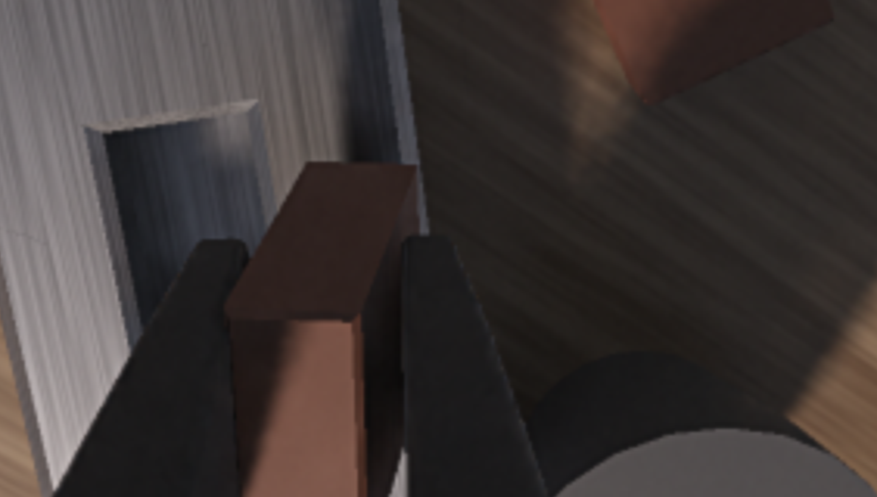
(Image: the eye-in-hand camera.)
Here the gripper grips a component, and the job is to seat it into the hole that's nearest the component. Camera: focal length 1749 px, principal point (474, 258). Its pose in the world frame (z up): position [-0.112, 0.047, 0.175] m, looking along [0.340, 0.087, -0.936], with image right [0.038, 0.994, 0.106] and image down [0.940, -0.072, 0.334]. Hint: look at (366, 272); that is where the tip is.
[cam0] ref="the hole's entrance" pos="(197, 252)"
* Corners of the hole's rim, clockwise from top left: (100, 136), (245, 115), (288, 362), (150, 383)
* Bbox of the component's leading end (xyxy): [314, 165, 416, 374]
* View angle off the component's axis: 24°
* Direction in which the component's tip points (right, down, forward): [0.10, -0.37, 0.92]
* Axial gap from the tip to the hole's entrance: 5.6 mm
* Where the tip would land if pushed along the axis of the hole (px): (363, 251)
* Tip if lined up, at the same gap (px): (194, 274)
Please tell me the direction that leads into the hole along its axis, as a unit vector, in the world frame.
[0.00, 0.00, -1.00]
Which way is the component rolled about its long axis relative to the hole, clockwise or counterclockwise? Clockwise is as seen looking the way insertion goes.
Clockwise
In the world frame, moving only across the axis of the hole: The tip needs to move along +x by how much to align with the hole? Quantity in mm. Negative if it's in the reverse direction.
-1.0
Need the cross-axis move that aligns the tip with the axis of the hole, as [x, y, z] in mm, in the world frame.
[-1.0, -14.9, 0.0]
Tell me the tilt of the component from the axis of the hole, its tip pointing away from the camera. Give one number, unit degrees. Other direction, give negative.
-3
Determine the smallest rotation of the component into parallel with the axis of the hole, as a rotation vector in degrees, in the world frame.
[-12, -2, 0]
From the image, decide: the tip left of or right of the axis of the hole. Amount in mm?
Right, 14.9 mm
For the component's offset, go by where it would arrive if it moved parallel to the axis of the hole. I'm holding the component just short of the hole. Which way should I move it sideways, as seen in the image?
Left.
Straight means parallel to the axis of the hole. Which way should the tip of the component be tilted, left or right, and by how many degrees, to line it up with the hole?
Left, 12 degrees
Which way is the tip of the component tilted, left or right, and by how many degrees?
Right, 12 degrees
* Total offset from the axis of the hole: 14.9 mm
